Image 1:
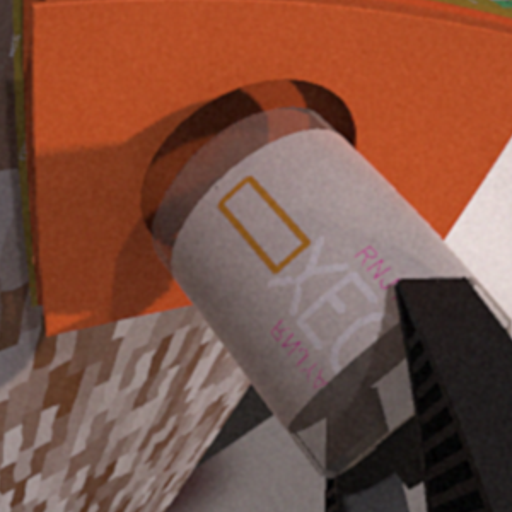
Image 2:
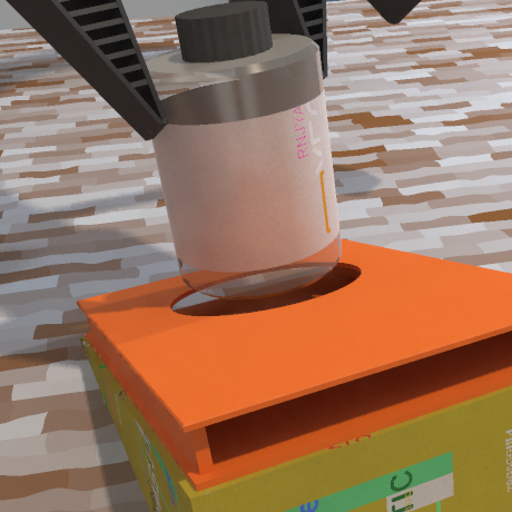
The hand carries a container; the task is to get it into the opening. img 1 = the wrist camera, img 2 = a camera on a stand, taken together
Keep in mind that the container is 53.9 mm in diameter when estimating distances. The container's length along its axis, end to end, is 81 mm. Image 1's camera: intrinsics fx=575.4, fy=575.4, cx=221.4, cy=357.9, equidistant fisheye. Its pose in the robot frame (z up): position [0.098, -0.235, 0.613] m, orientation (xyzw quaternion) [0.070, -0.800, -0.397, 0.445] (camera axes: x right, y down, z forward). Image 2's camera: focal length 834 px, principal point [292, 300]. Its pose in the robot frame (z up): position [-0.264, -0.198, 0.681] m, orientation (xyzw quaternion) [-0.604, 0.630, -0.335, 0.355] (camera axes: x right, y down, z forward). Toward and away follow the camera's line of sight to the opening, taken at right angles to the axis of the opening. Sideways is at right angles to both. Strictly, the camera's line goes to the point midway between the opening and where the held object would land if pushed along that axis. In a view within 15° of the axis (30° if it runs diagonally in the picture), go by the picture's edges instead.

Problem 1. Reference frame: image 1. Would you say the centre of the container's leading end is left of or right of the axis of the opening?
left
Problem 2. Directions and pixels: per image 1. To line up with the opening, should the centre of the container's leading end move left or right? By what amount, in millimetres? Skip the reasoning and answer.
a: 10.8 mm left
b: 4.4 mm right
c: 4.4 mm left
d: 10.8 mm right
b
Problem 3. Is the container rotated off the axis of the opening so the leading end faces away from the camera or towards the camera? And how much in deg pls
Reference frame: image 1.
towards, 10.0°
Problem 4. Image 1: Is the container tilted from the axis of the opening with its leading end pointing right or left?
left
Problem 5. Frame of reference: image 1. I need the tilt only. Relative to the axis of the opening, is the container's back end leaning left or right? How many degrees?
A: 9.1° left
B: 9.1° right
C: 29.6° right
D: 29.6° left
B
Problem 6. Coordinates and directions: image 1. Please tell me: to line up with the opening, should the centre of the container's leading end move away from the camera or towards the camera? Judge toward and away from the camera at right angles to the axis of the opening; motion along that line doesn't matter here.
away
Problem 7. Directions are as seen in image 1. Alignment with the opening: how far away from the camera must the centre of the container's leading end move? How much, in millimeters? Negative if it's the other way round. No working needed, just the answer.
6.3
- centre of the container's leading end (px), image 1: [240, 188]
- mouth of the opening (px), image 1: [254, 178]
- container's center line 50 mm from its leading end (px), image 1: [369, 339]
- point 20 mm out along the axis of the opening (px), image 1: [287, 230]
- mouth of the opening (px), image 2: [265, 286]
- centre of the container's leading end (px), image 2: [261, 264]
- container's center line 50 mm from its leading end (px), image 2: [238, 116]
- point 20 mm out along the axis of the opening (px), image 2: [254, 226]
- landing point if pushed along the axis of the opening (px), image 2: [265, 282]
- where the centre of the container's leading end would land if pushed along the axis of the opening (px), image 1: [231, 173]
